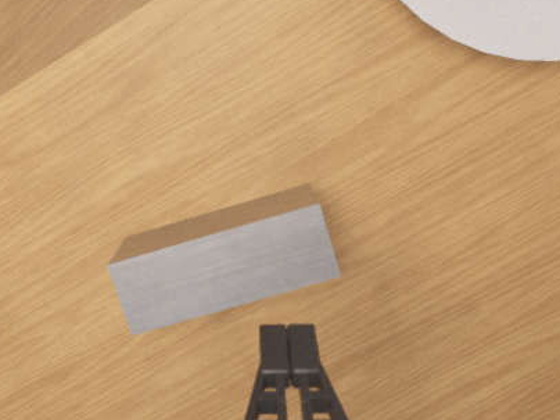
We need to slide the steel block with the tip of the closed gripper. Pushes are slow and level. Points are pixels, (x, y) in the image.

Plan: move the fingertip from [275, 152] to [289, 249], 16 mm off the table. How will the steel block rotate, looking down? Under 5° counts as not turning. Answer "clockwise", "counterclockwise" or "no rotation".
clockwise
